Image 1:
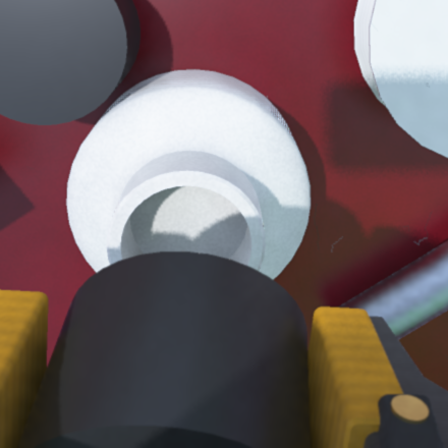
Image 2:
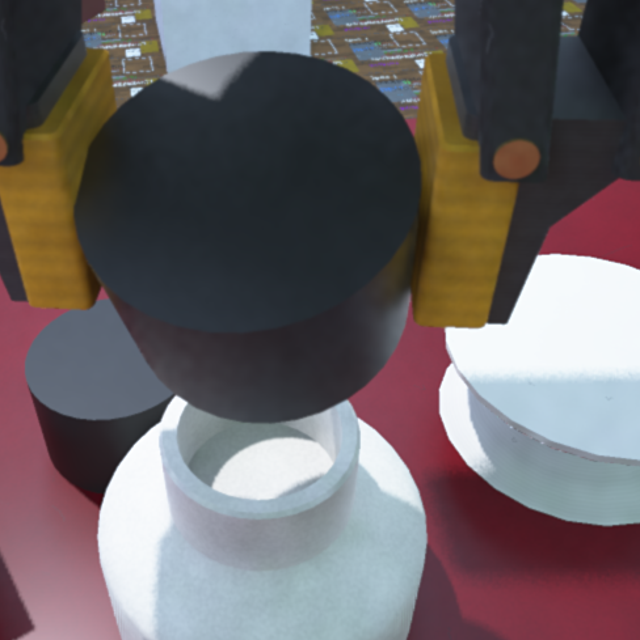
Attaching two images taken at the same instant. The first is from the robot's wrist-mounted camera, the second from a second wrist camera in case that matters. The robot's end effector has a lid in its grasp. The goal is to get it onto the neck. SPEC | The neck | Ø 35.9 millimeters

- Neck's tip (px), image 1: (186, 246)
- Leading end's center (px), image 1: (189, 333)
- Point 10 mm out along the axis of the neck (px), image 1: (184, 267)
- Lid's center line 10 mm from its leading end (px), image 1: (180, 385)
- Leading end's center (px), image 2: (268, 292)
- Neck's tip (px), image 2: (259, 429)
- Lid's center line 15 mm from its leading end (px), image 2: (256, 237)
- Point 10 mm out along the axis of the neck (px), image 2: (258, 390)
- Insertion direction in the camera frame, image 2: [0.03, 0.77, 0.64]
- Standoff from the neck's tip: 33 mm
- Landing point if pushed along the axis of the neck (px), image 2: (269, 432)
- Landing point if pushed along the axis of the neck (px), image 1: (195, 250)
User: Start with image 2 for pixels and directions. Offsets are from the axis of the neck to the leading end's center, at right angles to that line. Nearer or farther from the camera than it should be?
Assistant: nearer
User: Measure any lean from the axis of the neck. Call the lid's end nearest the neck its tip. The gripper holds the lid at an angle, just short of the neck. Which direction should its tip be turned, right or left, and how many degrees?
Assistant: Left, 6 degrees
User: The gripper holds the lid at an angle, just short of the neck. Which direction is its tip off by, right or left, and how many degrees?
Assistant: Right, 6 degrees
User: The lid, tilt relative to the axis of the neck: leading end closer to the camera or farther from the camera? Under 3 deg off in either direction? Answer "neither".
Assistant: Farther
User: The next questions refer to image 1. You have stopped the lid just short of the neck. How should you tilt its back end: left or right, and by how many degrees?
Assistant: Right, 4°
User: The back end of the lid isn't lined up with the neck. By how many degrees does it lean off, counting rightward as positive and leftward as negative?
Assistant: -4°
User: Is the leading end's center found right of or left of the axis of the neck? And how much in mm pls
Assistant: 2 mm right
